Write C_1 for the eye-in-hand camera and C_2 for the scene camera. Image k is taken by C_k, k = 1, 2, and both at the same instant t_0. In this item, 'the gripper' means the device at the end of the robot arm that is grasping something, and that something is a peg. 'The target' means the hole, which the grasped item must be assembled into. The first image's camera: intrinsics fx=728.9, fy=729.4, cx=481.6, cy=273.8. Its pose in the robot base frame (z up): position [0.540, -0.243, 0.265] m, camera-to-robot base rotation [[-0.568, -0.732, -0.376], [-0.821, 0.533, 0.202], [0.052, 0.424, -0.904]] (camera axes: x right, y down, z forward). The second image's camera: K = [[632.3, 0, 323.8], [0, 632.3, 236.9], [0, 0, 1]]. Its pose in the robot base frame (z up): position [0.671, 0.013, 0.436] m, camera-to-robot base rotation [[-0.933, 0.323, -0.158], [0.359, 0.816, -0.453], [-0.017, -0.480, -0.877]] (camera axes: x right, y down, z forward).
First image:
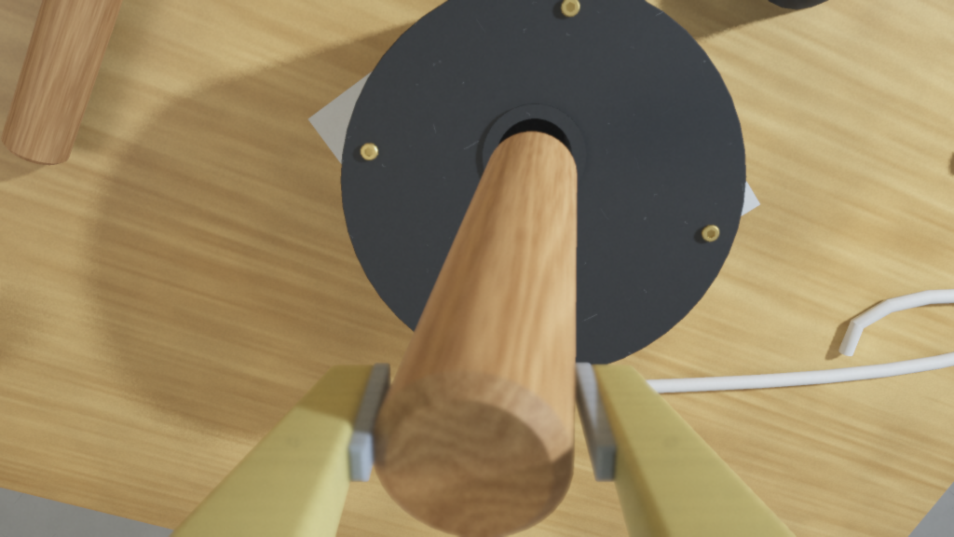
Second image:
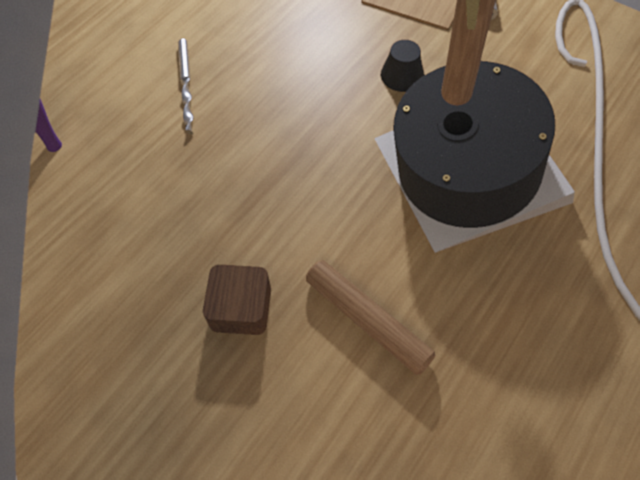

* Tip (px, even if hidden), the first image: [531, 174]
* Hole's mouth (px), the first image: [534, 157]
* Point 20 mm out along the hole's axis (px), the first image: [536, 168]
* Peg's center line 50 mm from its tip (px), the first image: [514, 253]
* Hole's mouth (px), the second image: [457, 123]
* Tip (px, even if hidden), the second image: [456, 93]
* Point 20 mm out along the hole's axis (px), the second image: [458, 106]
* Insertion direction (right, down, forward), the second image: [0.17, 0.42, 0.89]
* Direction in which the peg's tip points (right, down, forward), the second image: [0.08, 0.33, 0.94]
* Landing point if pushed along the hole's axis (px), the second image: [455, 124]
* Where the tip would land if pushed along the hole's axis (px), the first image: [528, 152]
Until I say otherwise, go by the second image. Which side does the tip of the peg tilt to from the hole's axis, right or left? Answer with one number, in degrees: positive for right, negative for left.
-6
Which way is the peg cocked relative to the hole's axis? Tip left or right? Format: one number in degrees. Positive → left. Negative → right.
6
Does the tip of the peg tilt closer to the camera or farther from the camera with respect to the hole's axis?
Farther
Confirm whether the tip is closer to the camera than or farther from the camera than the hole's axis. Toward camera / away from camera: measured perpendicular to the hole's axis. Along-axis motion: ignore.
Closer
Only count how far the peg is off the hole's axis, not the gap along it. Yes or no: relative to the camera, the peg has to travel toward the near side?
No
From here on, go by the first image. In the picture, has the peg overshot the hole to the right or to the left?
It has overshot to the left.
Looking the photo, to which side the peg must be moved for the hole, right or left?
Right
